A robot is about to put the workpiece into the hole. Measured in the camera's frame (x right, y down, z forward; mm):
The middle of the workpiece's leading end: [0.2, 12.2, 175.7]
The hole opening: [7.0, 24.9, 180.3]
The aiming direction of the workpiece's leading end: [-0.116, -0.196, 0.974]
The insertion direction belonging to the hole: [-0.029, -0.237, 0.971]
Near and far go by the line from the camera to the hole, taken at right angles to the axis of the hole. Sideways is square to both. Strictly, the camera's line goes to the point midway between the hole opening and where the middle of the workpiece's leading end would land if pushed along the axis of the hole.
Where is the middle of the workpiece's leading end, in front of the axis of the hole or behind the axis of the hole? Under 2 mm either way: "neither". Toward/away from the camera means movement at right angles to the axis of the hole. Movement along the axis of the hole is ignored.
In front
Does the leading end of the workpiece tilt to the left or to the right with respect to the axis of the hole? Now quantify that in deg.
Left, 5 deg
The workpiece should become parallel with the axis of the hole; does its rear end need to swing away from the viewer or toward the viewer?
Away
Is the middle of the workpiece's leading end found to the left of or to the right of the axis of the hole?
Left
